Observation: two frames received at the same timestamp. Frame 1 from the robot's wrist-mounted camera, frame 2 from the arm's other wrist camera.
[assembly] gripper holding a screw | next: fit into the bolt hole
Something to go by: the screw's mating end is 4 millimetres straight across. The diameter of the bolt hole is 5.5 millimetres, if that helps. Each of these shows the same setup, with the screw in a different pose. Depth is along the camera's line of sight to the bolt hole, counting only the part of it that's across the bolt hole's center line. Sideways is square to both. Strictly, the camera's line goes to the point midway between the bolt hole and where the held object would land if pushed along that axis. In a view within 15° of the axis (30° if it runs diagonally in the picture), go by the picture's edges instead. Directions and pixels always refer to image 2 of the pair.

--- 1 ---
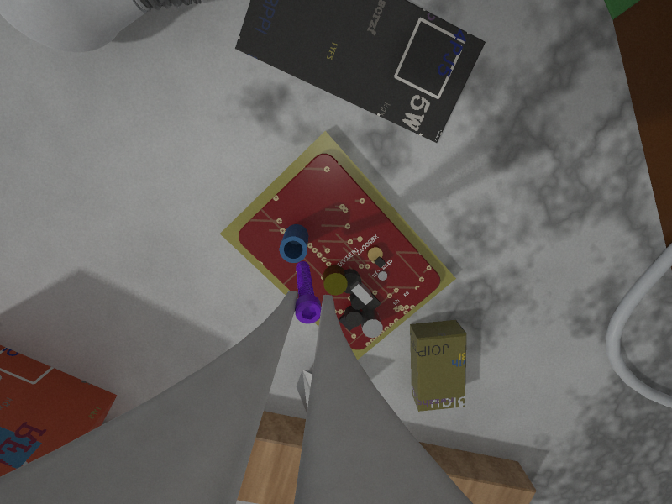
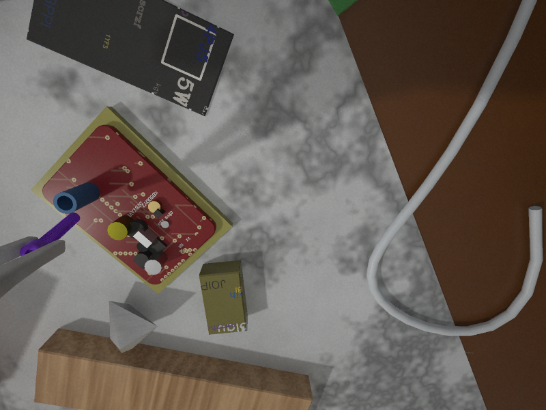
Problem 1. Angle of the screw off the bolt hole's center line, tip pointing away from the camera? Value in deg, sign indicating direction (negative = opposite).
2
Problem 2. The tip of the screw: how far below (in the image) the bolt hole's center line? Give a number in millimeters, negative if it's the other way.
5.8
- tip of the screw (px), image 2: [74, 217]

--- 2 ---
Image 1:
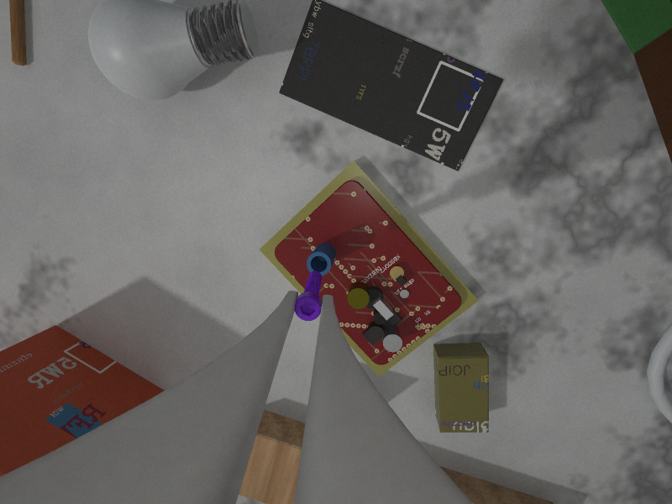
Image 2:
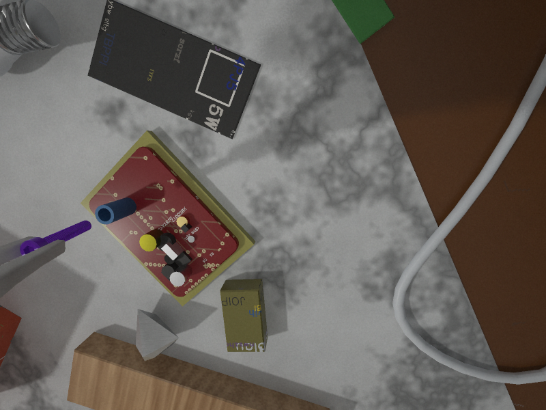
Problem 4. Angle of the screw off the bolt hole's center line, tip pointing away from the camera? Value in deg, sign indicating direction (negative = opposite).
4
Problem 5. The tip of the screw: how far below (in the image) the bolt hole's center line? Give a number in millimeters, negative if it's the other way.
1.3
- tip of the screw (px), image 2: [86, 225]

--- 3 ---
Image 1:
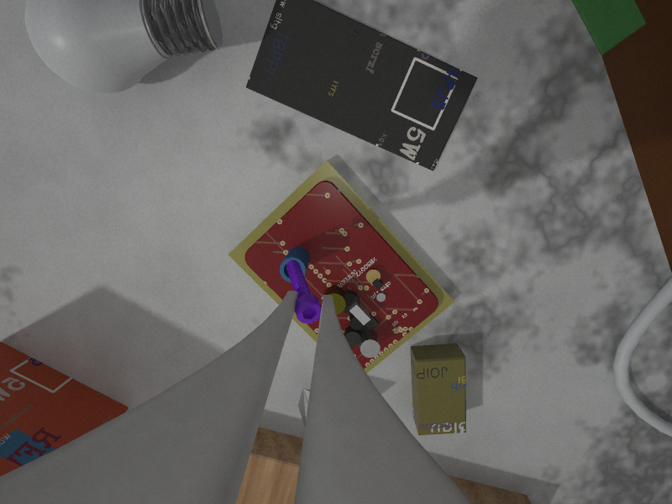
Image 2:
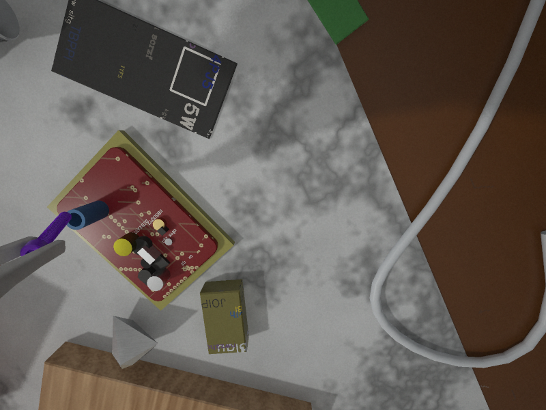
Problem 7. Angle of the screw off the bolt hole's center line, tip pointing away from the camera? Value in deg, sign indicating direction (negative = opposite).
11
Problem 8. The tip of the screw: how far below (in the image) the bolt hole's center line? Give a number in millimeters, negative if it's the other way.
-2.4
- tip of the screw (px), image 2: [65, 216]

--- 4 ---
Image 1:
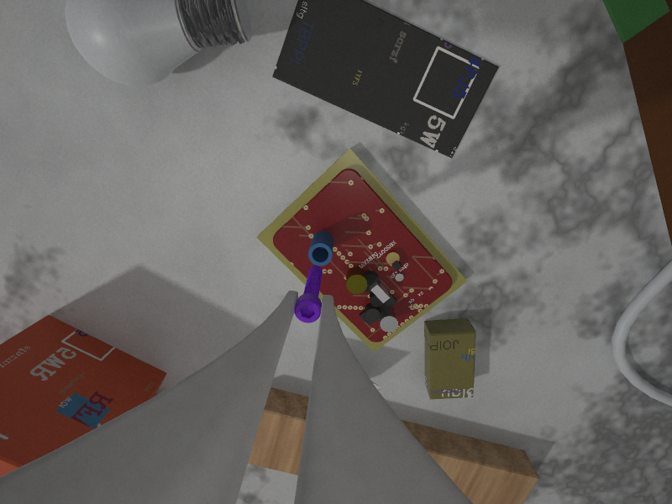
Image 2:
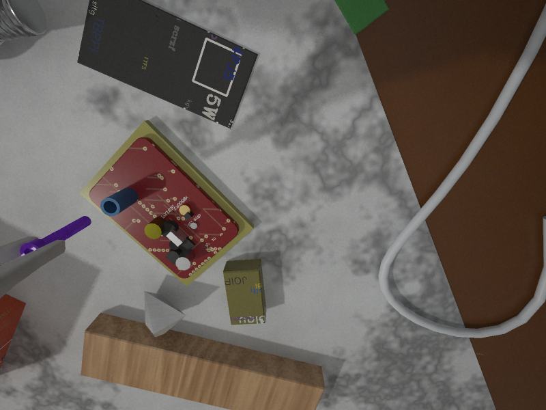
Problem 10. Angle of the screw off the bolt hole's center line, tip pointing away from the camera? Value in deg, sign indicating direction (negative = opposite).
0
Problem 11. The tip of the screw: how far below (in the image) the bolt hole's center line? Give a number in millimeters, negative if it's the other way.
-0.2
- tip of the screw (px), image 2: [86, 220]

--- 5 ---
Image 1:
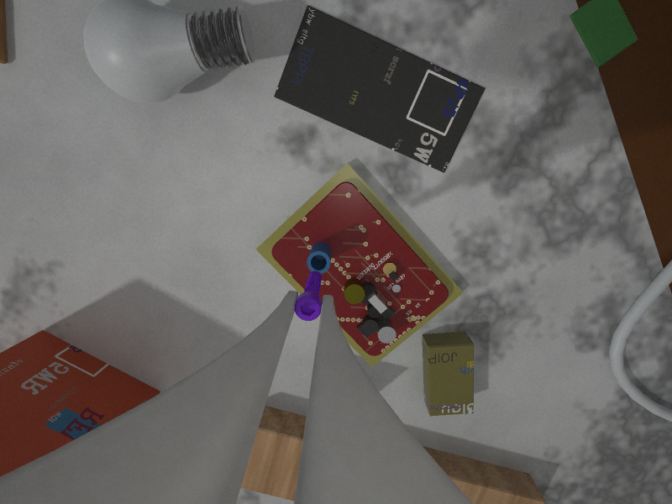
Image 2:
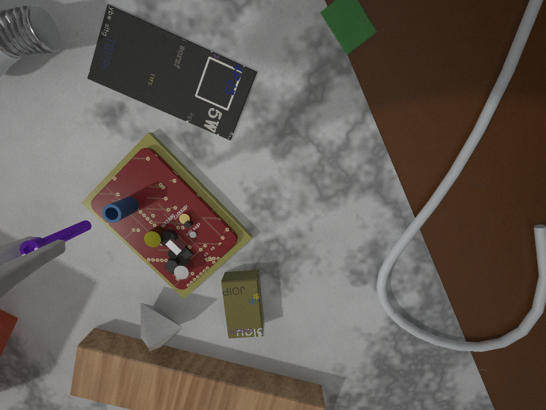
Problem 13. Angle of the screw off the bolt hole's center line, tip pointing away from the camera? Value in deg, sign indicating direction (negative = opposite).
0
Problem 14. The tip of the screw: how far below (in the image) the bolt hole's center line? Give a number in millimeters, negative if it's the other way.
0.0
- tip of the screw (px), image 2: [86, 225]

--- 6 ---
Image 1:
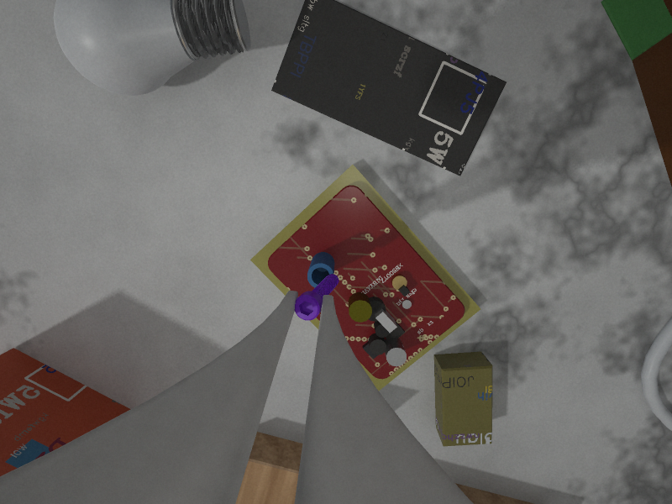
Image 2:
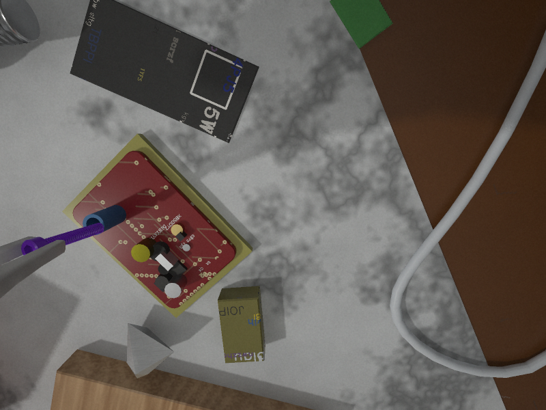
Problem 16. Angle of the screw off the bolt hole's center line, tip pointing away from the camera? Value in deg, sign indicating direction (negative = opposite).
-11
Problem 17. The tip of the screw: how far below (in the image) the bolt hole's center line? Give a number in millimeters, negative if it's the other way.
2.0
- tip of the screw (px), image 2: [100, 227]
